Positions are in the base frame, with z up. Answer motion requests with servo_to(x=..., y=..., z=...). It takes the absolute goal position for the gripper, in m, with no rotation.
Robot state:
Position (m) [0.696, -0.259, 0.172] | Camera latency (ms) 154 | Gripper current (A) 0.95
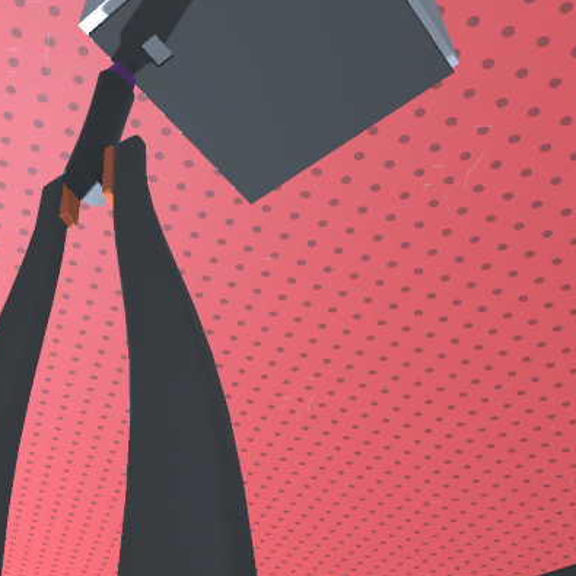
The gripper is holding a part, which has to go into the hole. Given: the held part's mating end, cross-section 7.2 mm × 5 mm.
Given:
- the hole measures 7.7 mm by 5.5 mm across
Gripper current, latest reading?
0.95 A

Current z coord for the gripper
0.172 m

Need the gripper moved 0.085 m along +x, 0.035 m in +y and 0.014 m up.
servo_to(x=0.781, y=-0.224, z=0.186)
